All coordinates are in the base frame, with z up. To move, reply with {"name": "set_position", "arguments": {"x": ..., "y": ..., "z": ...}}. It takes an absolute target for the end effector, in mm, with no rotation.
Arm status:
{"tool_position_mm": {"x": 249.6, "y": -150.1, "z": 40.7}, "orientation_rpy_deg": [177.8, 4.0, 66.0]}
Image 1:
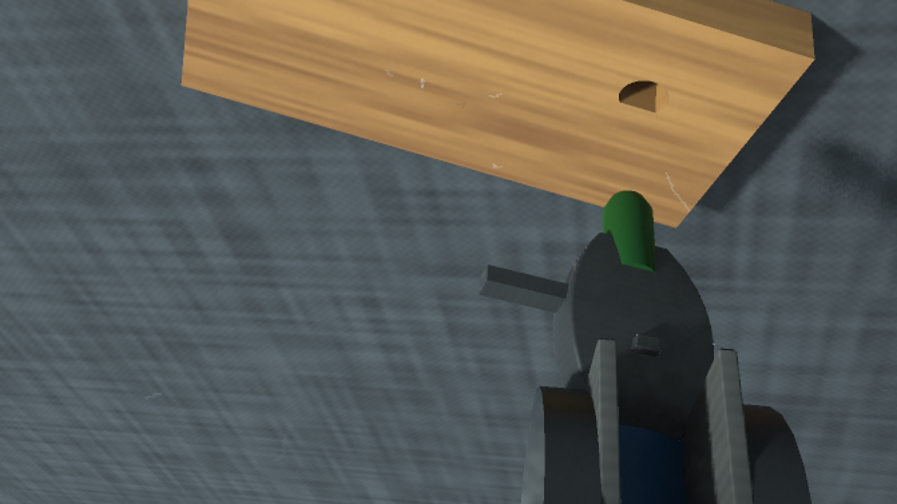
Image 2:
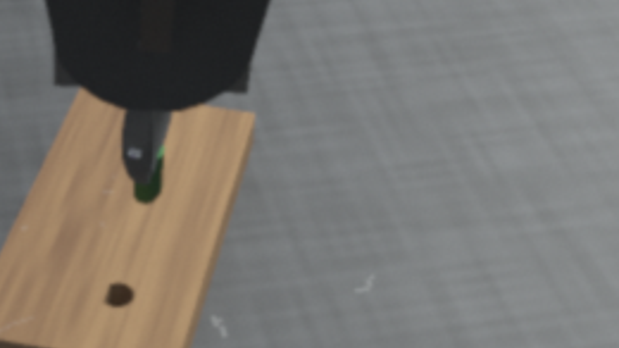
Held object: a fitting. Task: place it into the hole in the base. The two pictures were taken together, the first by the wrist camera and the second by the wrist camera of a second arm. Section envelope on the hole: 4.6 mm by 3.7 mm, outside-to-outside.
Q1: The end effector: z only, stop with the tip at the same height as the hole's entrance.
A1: {"name": "set_position", "arguments": {"x": 249.6, "y": -150.1, "z": 25.5}}

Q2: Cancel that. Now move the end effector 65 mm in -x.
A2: {"name": "set_position", "arguments": {"x": 184.6, "y": -150.1, "z": 40.7}}
